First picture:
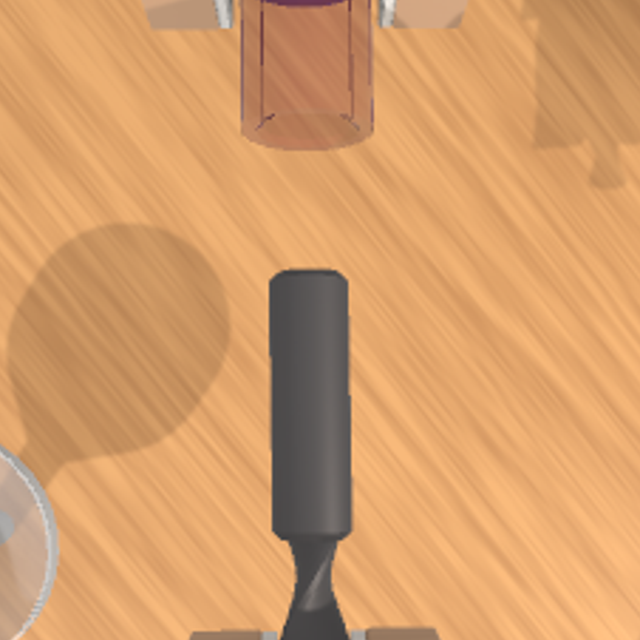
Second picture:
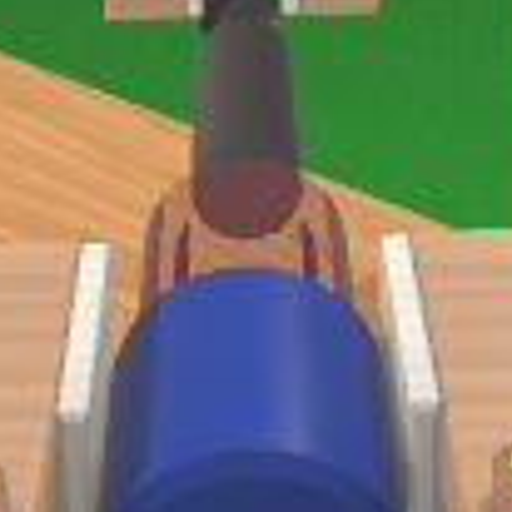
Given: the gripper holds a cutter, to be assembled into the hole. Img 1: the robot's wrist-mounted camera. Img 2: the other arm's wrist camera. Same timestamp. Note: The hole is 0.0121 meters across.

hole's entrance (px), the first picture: (307, 131)
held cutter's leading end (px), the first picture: (308, 273)
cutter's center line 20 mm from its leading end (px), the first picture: (310, 422)
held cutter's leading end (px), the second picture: (246, 193)
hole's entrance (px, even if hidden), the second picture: (245, 251)
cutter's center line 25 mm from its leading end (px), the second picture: (243, 95)
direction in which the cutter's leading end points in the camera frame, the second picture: [0.04, 0.26, -0.96]
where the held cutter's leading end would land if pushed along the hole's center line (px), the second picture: (248, 287)
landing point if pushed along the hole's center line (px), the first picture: (306, 139)
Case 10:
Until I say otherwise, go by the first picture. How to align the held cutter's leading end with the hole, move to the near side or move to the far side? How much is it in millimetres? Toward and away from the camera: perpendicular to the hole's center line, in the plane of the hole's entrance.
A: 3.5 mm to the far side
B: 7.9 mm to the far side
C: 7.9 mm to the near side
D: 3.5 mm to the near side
D
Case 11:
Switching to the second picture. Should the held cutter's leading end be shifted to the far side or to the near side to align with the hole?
near side
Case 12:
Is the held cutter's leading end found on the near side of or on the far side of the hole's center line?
far side
